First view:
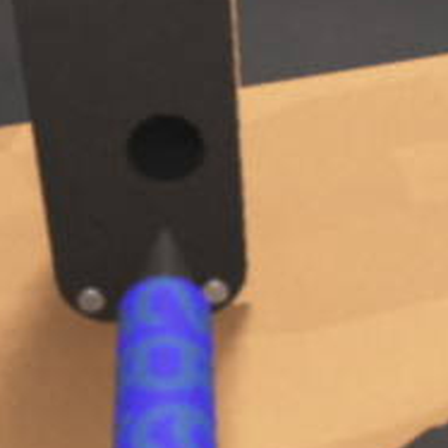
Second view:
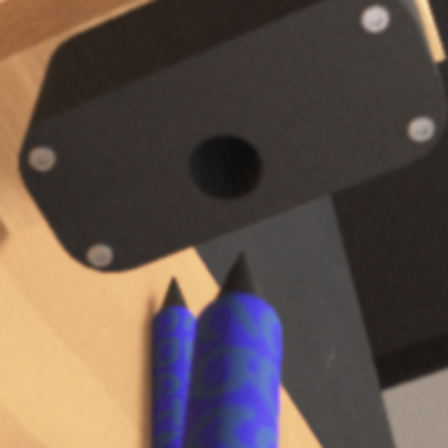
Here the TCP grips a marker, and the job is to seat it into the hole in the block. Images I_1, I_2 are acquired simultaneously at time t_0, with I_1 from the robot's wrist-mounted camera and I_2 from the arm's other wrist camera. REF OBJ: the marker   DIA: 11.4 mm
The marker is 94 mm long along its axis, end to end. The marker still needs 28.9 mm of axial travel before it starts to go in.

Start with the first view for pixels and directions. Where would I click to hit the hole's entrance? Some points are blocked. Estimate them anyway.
(165, 150)
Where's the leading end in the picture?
(164, 232)
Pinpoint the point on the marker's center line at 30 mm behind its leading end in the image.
(164, 377)
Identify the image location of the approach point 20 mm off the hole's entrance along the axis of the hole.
(165, 218)
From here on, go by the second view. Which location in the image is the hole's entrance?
(225, 168)
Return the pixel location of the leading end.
(242, 255)
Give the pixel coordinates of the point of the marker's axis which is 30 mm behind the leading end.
(233, 385)
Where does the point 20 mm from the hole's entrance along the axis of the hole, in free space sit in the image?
(223, 231)
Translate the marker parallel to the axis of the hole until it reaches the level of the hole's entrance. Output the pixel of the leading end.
(243, 162)
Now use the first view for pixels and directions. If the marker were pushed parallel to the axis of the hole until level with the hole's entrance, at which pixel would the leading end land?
(164, 132)
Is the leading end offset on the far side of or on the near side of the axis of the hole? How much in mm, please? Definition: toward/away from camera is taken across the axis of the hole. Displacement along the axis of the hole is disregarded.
near side, 3.2 mm
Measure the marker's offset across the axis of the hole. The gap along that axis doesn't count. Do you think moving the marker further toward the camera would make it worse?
Yes
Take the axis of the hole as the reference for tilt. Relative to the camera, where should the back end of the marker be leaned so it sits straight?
Toward the camera
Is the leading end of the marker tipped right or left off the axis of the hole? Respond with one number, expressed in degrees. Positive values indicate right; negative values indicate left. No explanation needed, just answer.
0
